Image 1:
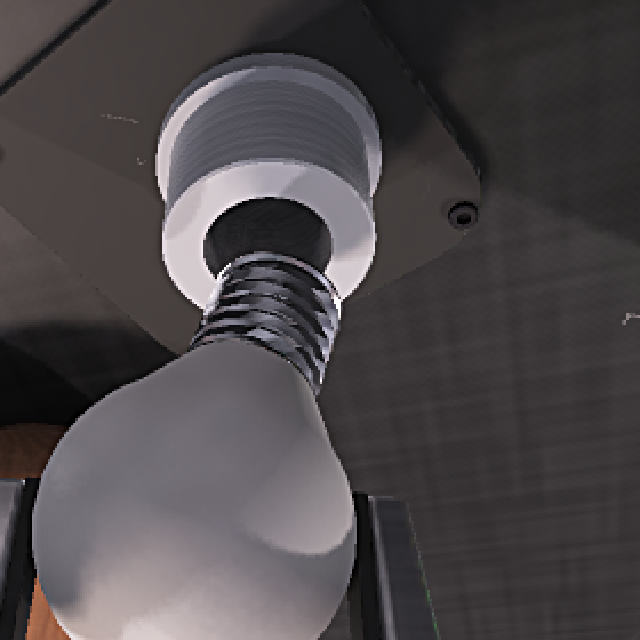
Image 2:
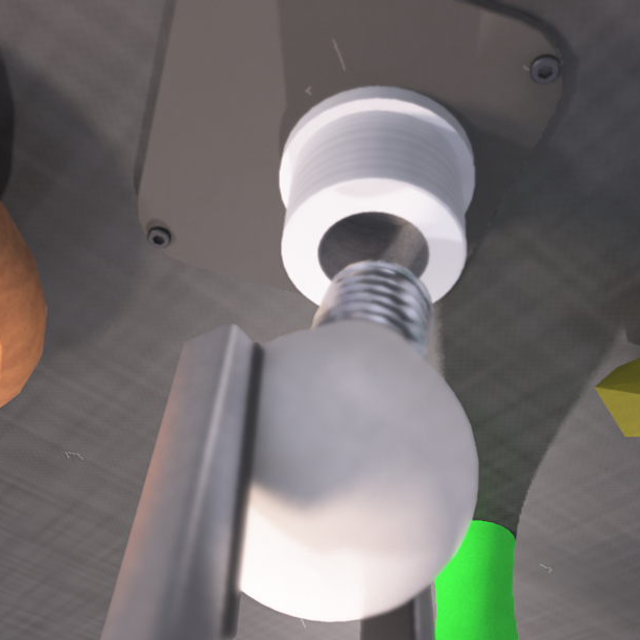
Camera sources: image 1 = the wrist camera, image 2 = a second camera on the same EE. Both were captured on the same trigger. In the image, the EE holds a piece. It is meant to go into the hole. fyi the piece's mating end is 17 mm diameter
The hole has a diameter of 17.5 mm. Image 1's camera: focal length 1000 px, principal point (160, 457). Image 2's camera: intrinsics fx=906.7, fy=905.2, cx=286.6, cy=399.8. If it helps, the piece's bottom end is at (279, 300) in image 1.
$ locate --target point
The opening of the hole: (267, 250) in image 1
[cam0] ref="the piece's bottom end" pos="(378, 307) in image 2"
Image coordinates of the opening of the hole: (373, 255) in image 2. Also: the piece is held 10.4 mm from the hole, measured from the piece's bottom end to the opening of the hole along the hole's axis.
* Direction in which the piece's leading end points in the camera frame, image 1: [0.31, -0.75, 0.58]
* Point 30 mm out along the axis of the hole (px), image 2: (366, 402)
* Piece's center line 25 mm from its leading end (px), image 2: (349, 408)
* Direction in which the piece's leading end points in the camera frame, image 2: [0.23, -0.60, 0.77]
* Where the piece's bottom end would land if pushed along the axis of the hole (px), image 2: (380, 260)
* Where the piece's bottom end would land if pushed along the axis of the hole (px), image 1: (278, 247)
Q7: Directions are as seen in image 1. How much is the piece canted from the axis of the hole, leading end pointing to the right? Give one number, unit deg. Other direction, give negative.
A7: 14.4
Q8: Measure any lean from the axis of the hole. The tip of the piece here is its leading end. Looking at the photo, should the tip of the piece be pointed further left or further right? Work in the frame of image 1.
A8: It should be pointed further left.
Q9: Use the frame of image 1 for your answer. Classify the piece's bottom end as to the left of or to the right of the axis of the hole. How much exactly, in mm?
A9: Right, 1.5 mm
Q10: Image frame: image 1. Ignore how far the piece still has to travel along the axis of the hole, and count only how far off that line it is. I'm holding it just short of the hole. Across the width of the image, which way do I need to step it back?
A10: To the left.
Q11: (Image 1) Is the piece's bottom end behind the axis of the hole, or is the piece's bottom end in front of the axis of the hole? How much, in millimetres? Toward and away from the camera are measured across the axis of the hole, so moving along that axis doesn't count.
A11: In front, 0.4 mm
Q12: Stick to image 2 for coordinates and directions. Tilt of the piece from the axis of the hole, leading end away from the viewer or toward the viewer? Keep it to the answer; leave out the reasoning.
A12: Away
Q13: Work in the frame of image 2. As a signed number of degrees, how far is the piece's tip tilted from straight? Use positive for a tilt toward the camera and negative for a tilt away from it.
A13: -12.3°
